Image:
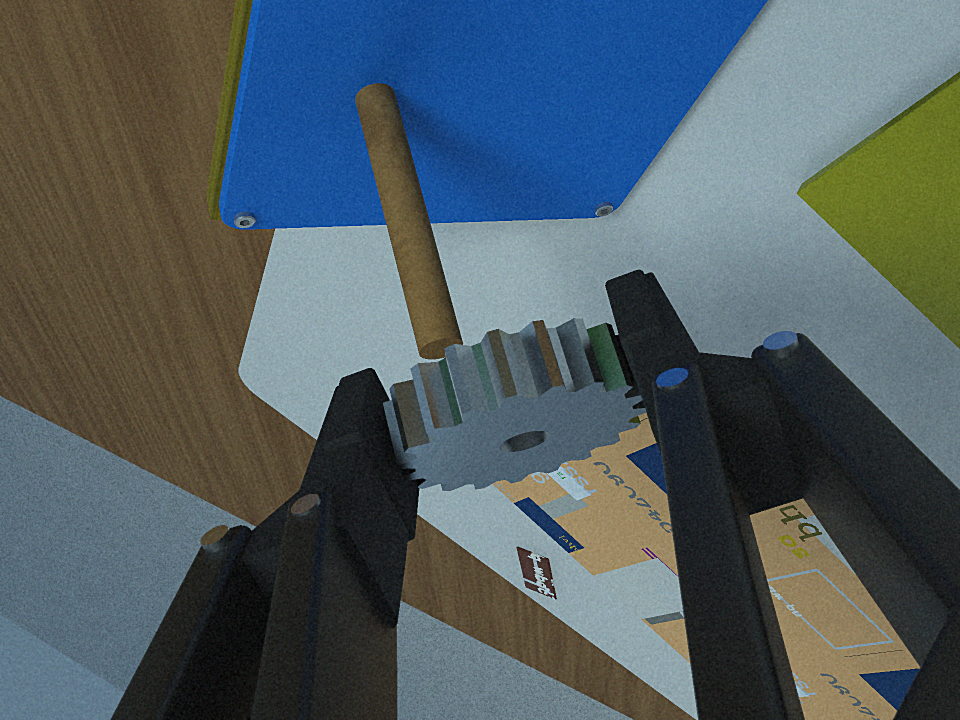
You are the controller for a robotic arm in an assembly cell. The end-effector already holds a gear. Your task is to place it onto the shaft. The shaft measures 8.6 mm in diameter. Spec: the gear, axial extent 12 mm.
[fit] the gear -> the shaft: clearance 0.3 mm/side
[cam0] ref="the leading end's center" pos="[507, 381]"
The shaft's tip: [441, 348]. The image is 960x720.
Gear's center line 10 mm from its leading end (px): [521, 432]
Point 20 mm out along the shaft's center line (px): [466, 446]
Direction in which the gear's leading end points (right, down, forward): [-0.24, -0.88, 0.40]
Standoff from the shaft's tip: 11.5 mm
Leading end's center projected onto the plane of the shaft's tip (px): [491, 326]
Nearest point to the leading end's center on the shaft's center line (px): [455, 404]
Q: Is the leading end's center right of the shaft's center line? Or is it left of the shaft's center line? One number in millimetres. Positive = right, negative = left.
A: 10.1
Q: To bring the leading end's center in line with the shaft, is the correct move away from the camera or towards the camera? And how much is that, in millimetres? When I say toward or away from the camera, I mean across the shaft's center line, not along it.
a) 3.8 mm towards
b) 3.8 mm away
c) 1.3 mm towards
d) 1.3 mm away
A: b
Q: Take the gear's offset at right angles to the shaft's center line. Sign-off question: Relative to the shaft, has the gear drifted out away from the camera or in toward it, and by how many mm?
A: In toward the camera, 3.8 mm
